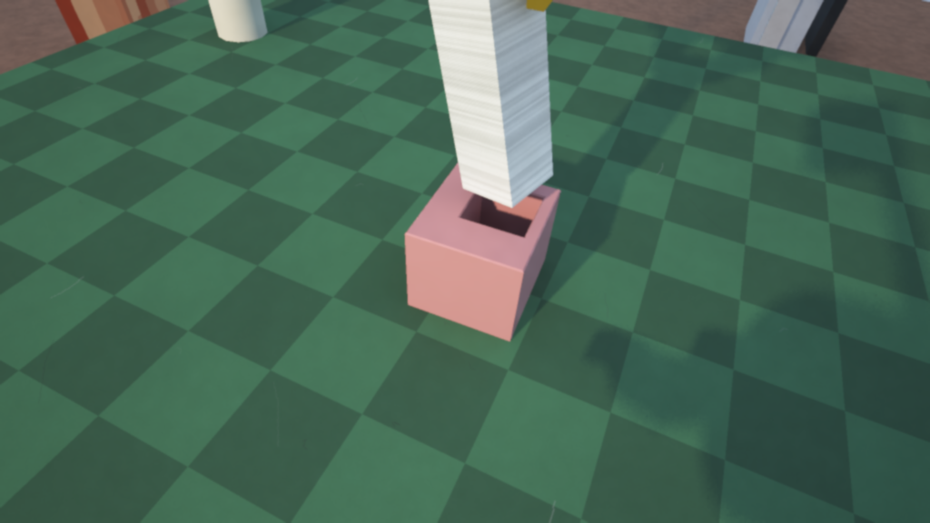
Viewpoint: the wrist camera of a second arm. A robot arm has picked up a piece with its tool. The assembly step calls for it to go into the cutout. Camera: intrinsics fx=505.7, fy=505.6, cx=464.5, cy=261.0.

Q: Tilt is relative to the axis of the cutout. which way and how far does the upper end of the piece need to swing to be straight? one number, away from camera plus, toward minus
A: -3.0°

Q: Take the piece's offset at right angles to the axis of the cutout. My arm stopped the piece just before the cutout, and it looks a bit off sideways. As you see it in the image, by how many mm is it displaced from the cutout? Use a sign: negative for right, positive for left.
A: -0.9 mm

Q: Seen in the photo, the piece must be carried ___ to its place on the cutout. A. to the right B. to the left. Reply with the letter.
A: B

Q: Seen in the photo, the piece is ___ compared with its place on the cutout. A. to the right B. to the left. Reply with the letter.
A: A

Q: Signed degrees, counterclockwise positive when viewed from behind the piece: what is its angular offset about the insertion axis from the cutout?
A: -20.8

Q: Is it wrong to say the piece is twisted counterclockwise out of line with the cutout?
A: Yes

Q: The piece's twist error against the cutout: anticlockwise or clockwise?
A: The twist error is clockwise.

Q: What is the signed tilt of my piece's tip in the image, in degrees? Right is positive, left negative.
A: 12.2°

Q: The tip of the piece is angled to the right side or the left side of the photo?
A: It is angled to the right side.

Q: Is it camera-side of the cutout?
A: No.
